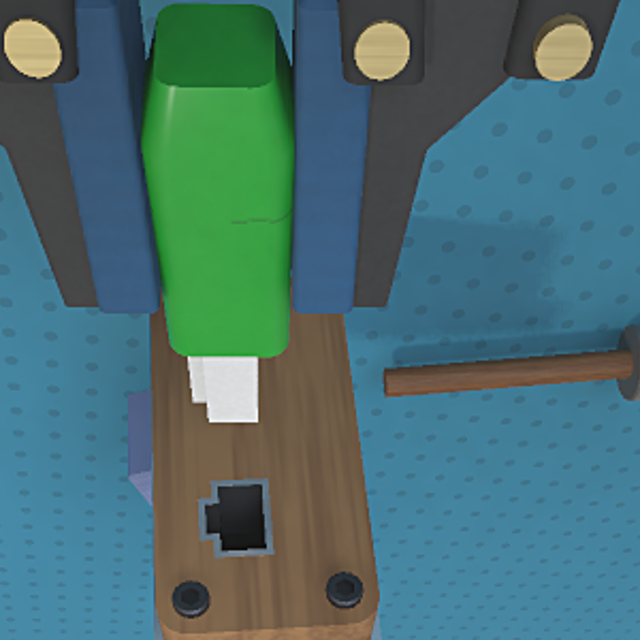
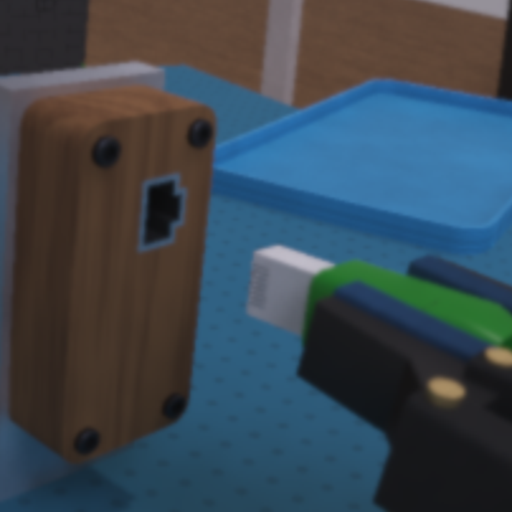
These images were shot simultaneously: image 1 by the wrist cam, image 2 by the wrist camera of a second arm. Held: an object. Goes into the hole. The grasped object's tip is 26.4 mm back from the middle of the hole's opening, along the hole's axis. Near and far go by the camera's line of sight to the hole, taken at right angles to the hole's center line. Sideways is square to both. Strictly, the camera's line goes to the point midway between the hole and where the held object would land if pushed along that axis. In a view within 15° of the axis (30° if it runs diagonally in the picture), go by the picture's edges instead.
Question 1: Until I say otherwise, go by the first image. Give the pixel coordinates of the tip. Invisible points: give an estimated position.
(233,388)
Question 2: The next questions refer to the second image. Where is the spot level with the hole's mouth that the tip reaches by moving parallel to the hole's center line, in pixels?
(157,232)
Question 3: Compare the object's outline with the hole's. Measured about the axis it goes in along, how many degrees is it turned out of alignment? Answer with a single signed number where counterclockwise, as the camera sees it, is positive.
-3 degrees
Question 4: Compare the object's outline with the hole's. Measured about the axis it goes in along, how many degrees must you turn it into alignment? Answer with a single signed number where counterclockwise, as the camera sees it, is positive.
+3 degrees
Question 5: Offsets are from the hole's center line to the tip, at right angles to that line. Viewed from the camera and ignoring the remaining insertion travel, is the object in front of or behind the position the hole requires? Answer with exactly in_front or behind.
behind
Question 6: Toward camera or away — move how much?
2.0 mm toward the camera.
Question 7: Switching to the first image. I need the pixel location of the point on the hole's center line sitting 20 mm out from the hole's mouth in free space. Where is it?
(237,441)
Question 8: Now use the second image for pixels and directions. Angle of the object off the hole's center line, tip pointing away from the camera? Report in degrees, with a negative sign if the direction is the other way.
1
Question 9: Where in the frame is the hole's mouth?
(159,212)
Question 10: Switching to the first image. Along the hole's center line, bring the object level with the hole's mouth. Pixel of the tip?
(239,495)
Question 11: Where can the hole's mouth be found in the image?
(241,517)
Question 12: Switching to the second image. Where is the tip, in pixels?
(261,279)
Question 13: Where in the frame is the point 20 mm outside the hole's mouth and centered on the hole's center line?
(236,245)
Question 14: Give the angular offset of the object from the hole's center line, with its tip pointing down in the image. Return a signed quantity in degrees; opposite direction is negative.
2
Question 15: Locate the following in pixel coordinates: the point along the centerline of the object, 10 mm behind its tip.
(306,295)
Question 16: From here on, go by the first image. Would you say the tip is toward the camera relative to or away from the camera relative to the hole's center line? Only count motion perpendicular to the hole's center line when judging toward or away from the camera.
away
